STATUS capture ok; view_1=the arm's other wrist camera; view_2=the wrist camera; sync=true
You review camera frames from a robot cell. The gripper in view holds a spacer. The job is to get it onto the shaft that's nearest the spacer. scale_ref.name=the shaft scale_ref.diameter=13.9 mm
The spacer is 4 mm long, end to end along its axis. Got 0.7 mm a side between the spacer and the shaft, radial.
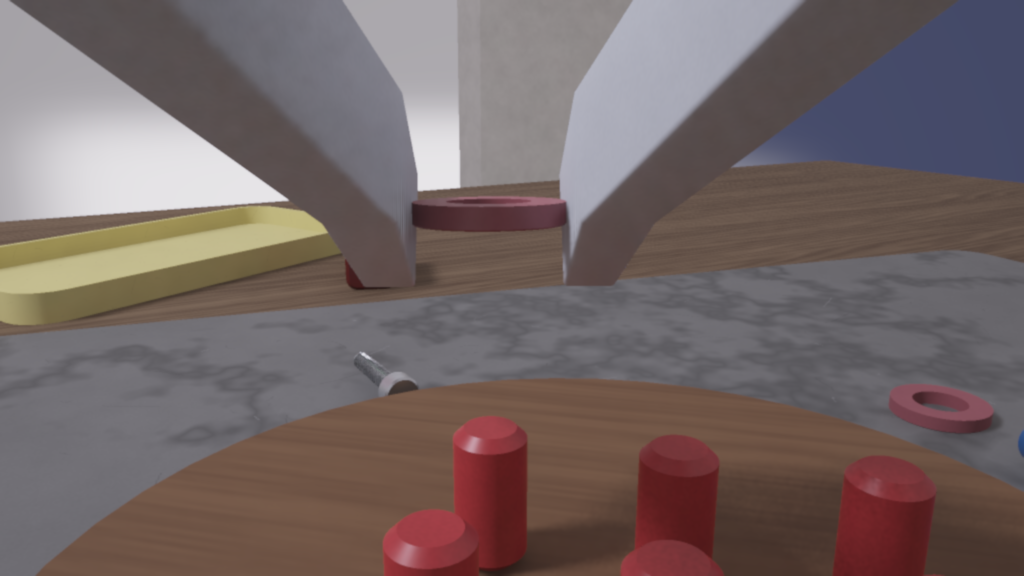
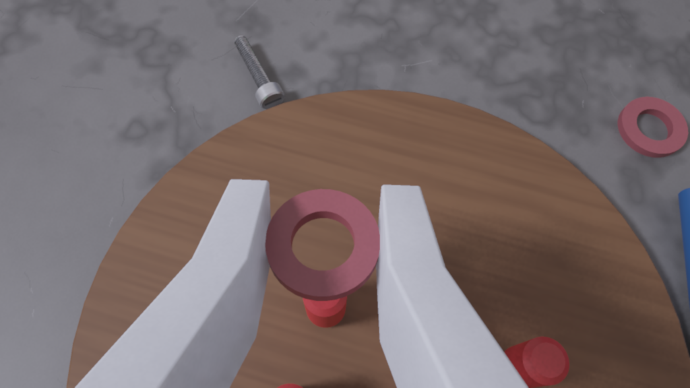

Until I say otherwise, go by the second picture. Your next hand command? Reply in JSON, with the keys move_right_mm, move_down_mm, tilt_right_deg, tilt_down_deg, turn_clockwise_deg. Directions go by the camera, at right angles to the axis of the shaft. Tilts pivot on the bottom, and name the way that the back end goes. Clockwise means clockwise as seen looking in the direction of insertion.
{"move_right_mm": -0.1, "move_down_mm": 3.7, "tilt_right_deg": 0, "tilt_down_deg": 5, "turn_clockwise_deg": 0}
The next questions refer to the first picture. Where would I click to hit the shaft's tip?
[490, 427]
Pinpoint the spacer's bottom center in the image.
[489, 224]
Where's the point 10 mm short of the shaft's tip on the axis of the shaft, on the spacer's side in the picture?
[490, 376]
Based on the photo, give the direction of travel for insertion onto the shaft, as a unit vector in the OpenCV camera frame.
[0.00, 0.97, 0.25]
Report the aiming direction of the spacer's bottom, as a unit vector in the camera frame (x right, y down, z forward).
[0.01, 0.99, 0.16]
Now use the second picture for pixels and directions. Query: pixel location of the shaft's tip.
[324, 292]
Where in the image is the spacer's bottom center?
[323, 246]
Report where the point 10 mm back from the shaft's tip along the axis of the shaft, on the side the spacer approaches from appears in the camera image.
[324, 285]
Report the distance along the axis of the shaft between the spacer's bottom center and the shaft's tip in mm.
38 mm
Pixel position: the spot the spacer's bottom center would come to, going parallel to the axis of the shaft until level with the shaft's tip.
[325, 281]
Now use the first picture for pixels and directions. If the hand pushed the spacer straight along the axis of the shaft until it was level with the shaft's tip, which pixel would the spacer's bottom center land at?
[490, 418]
